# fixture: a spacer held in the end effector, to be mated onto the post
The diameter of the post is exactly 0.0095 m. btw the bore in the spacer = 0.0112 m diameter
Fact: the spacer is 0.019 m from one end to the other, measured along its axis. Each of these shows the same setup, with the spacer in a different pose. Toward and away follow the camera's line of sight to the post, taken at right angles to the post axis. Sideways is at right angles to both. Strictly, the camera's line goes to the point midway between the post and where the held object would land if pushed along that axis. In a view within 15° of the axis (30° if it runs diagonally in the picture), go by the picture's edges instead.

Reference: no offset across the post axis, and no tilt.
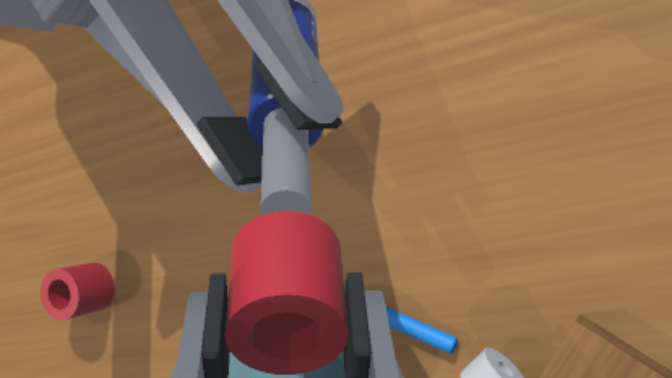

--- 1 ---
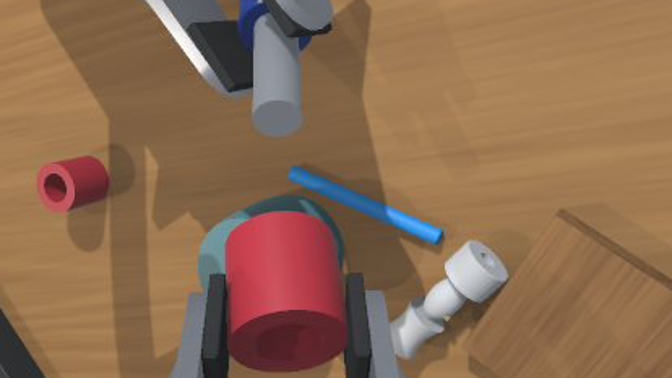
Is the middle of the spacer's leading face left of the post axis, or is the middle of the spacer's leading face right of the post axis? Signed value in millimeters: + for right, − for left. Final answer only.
0.0
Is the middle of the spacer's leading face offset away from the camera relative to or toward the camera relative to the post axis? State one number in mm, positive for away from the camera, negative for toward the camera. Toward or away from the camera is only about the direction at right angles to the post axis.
5.3
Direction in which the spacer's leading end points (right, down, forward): [-0.10, -0.75, 0.66]

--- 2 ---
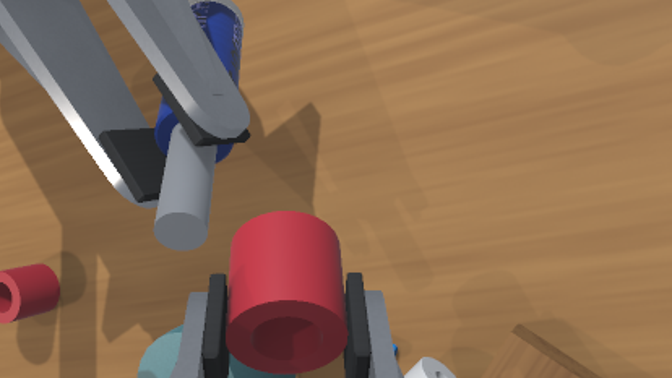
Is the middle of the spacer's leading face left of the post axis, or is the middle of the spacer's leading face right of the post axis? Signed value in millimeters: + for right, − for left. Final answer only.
18.4
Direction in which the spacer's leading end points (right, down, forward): [-0.04, -0.68, 0.74]

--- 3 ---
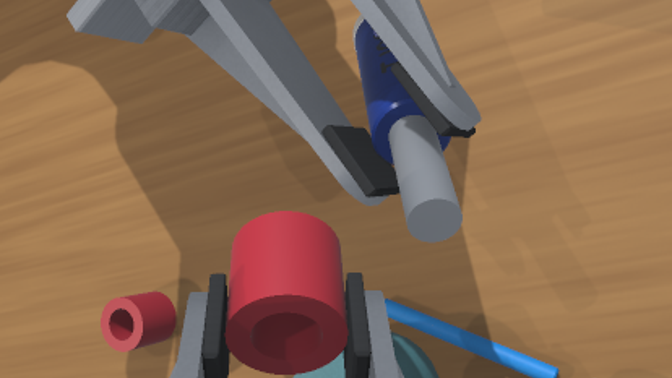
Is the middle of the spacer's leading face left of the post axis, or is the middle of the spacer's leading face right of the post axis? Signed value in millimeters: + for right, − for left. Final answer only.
-26.0
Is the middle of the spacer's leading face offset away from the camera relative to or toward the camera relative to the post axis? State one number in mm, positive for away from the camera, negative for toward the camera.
2.1
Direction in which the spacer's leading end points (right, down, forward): [-0.03, -0.63, 0.77]

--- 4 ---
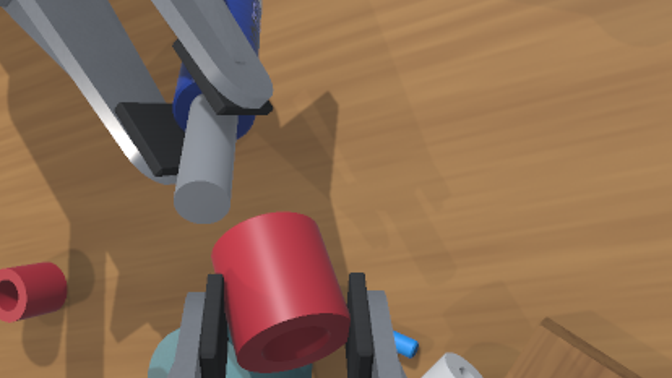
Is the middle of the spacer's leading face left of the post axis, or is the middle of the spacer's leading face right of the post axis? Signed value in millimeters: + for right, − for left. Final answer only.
11.2
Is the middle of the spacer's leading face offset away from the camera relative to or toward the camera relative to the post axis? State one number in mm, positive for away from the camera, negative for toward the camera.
5.2
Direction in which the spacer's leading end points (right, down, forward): [-0.28, -0.78, 0.56]

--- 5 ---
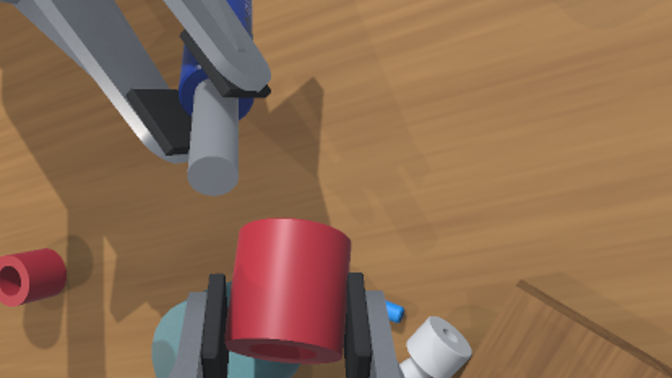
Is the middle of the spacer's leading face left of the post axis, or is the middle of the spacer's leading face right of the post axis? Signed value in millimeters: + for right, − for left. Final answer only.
14.3
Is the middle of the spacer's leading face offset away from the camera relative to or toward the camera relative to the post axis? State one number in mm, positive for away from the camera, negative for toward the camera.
-1.7
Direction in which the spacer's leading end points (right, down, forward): [0.09, -0.92, 0.39]

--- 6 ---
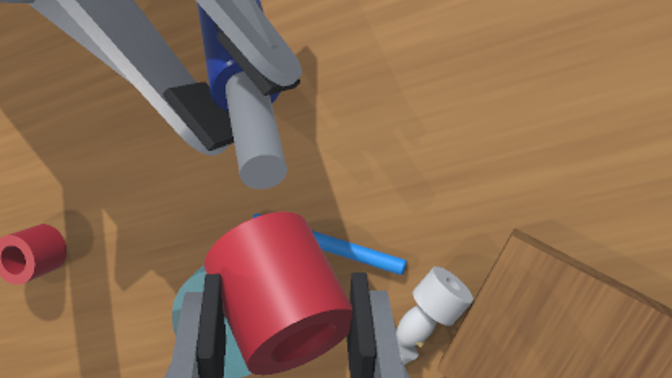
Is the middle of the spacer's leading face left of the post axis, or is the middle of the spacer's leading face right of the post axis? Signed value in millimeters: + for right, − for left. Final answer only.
-3.8
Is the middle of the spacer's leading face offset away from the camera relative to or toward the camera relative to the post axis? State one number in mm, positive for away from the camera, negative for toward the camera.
-7.5
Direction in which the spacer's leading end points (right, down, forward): [-0.42, -0.76, 0.49]

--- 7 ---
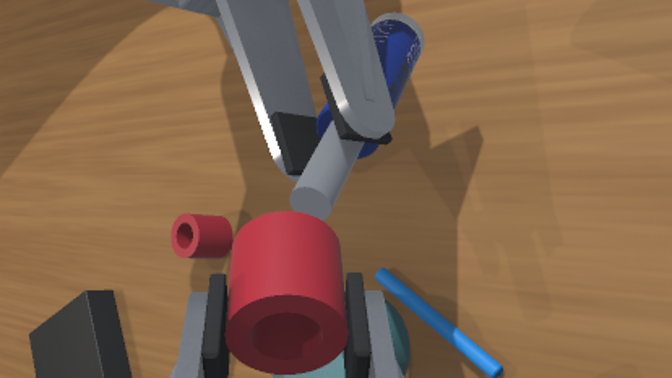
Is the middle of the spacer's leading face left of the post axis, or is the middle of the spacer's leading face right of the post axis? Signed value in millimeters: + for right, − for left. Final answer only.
0.1
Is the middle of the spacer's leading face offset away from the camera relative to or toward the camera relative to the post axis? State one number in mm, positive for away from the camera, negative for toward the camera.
-14.7
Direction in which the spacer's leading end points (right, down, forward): [-0.03, -0.63, 0.77]
